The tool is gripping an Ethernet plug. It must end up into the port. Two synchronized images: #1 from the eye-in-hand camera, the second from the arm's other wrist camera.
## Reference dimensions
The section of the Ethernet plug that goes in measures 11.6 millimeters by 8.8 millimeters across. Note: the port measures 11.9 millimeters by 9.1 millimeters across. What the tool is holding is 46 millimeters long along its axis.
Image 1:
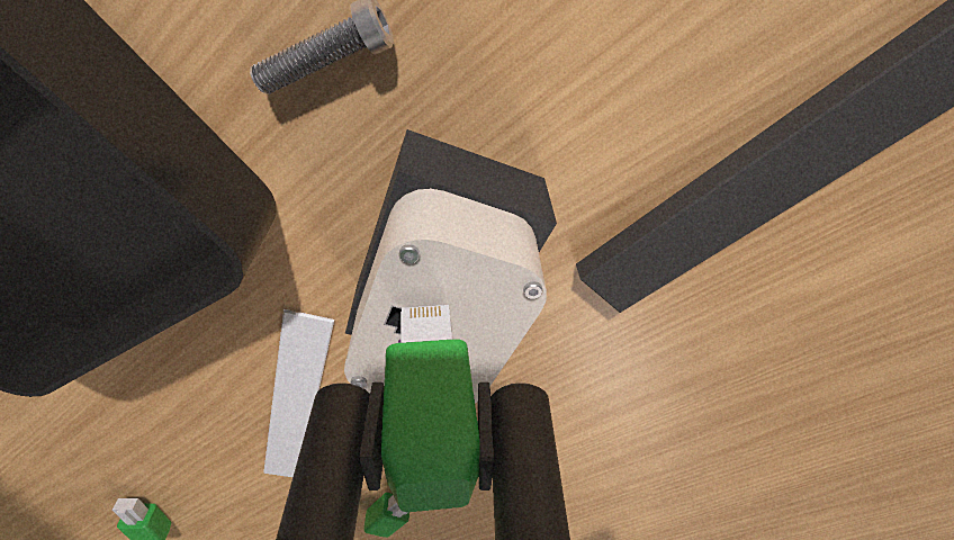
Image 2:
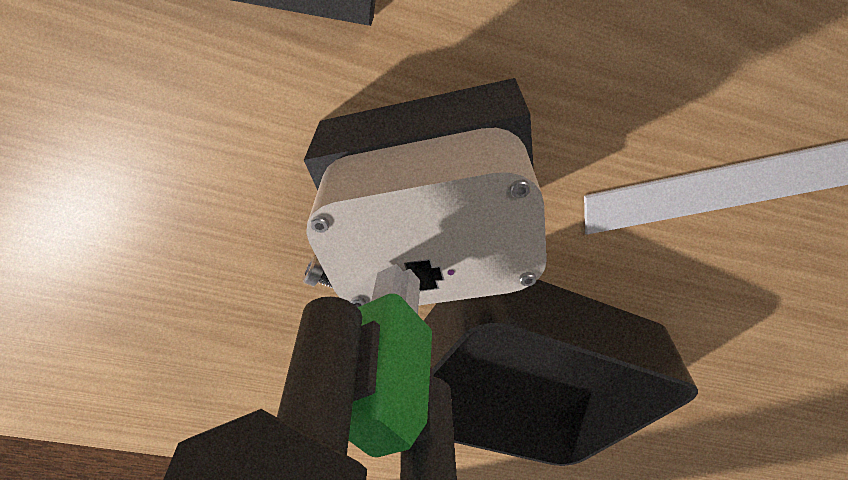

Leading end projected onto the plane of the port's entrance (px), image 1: (426, 307)
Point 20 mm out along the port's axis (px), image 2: (421, 333)
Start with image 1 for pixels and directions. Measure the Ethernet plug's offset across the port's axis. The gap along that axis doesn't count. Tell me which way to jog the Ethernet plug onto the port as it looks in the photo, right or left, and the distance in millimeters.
Left, 4 millimeters
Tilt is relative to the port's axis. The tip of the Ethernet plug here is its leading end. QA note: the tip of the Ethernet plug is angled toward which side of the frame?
Left
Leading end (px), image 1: (425, 315)
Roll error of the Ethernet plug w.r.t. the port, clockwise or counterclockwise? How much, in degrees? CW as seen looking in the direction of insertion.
21° counterclockwise
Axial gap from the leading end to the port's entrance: 3 mm
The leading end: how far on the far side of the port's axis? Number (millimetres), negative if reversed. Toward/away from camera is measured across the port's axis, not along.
-5
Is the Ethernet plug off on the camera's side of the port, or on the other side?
the camera's side
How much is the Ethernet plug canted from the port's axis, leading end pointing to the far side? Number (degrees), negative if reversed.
1
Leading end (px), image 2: (399, 281)
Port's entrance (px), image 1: (410, 321)
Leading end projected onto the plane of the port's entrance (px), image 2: (399, 274)
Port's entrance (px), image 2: (422, 276)
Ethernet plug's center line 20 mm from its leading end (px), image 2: (390, 336)
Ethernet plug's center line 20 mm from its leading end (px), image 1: (428, 379)
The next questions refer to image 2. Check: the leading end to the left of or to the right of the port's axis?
Left
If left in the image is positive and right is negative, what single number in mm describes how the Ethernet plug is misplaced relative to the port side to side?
+6 mm
